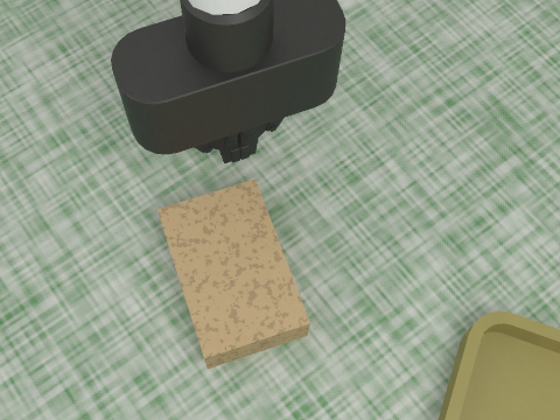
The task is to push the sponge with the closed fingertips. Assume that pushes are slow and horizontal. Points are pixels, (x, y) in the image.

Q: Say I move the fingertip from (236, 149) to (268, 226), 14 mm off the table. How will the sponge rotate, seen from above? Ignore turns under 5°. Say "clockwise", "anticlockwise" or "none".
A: clockwise
